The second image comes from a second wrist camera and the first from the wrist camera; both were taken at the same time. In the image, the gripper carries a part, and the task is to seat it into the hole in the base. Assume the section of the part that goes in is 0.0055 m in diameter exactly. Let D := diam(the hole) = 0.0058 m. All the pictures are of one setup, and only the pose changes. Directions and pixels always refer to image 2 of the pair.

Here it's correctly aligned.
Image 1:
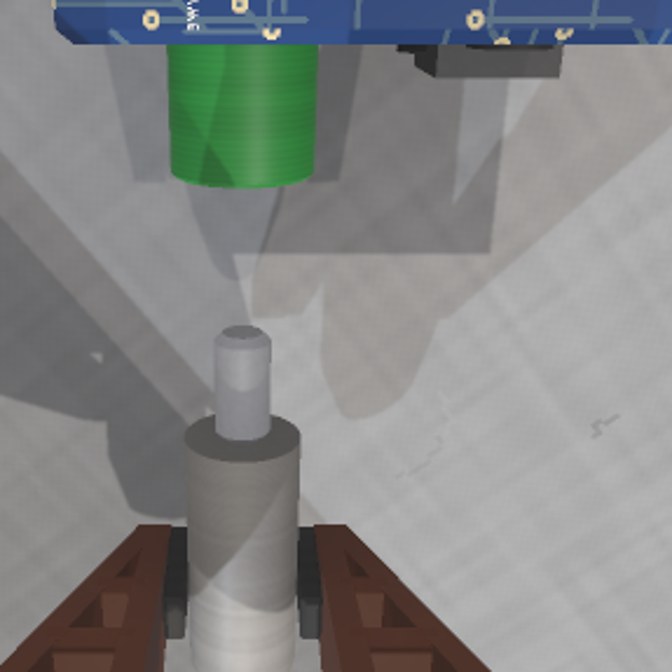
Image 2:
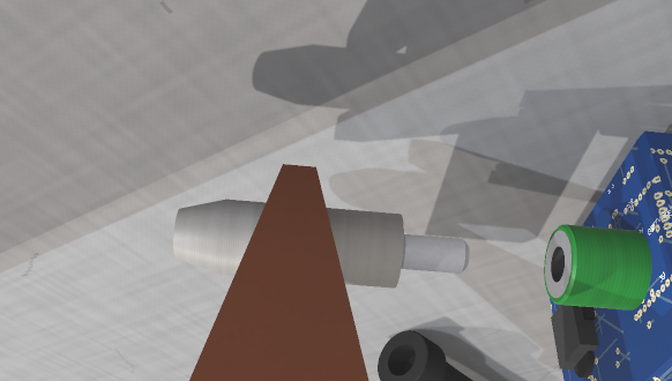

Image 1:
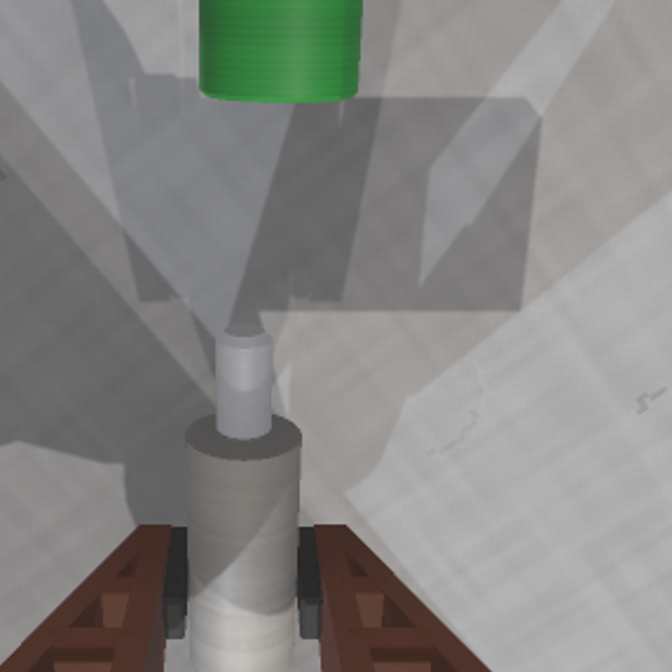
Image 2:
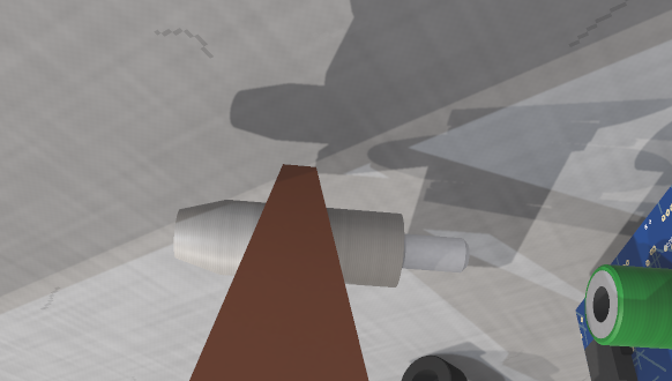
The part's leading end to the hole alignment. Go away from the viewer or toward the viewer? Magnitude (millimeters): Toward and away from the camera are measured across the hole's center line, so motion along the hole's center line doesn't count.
toward, 1.1 mm
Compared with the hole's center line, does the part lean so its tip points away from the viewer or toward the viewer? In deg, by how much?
toward, 1 degree
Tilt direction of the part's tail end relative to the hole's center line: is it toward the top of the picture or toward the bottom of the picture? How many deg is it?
up, 1 degree
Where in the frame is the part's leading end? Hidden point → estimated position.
(466,255)
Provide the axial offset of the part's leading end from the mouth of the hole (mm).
22.0 mm
